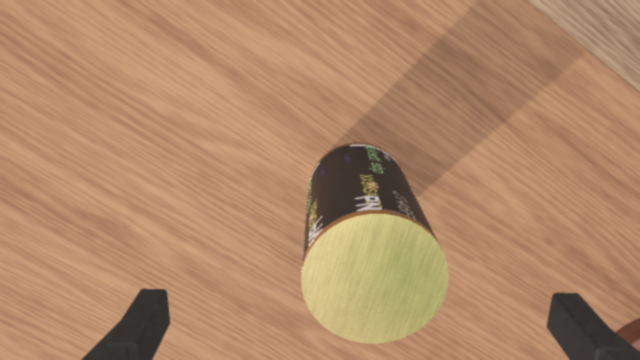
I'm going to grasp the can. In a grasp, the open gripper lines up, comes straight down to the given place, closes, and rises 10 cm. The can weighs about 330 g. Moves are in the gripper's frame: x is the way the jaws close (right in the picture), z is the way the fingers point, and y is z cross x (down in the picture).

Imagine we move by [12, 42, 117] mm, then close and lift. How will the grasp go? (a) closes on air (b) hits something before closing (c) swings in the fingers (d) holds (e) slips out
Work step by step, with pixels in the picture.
Open fingertips: [267, 248] and [458, 250]
Their height above the table: 91 mm
Way in: clear.
The fingers overlap it by 31 mm from their tips.
Width at the pads: 65 mm
Once gripped, the pads press on it head-on.
Weight: about 330 g
Center of mass: [363, 226], 1 mm horizontally from the middle of where it's gripped
The pads can hold that.
Answer: d
